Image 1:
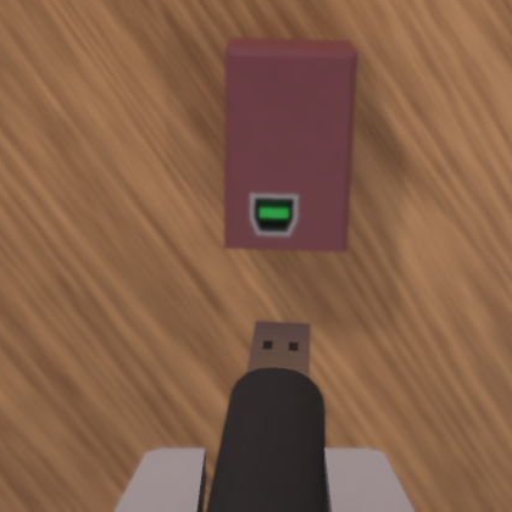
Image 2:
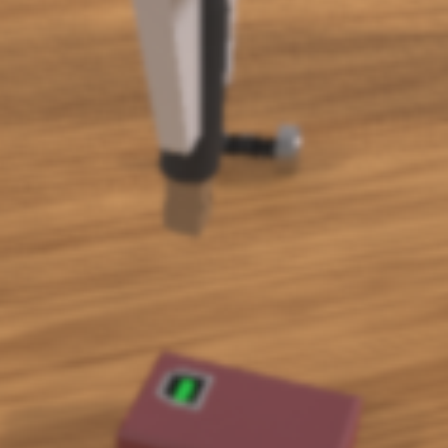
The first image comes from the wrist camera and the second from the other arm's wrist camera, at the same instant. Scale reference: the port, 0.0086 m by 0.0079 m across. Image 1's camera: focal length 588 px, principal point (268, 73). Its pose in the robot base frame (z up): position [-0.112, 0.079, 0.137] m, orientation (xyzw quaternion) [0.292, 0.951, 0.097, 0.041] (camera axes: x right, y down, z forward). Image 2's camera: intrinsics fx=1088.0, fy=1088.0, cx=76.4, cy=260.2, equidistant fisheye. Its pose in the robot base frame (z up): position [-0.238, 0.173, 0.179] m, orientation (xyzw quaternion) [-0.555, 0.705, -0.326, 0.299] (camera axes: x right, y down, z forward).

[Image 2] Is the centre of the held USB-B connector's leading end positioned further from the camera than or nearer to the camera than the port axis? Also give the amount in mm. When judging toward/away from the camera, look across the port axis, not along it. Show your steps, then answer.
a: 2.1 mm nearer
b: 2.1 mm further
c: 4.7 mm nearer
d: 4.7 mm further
Image 2: tip at (186, 224), port at (184, 388)
Image 1: tip at (283, 343), port at (273, 215)
Let g be the gap along the axis, d the offset away from image 2's camera, and s the offset to the right in image 2
s ≈ 0.3 mm
In image 2 it looks 30.4 mm out along the axis: 0.71 g + 0.7 d = 30.4
In image 1 it looks 1.9 mm across the axis (right is positive): -0.94 d - 0.33 s = 1.9
Solving: g = 44.9 mm, d = -2.1 mm
Final answer: a
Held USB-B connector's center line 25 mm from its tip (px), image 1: (268, 492)
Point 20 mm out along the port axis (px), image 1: (272, 262)
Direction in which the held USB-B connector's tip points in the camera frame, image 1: [0.09, -0.18, 0.98]
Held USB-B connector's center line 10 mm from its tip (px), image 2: (188, 177)
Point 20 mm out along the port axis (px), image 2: (184, 317)
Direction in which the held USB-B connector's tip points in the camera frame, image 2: [0.01, 0.82, 0.57]
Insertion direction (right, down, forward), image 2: [0.06, 0.79, 0.61]
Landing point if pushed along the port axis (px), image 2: (185, 395)
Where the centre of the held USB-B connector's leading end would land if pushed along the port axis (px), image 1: (282, 211)

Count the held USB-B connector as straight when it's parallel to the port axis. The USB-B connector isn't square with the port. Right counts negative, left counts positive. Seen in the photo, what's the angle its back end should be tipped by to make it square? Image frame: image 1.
-4°

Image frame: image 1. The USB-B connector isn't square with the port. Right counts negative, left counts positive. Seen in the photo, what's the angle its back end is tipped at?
4°

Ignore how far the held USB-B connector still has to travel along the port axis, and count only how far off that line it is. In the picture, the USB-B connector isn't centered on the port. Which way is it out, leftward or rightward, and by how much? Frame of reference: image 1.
Rightward, 1.9 mm
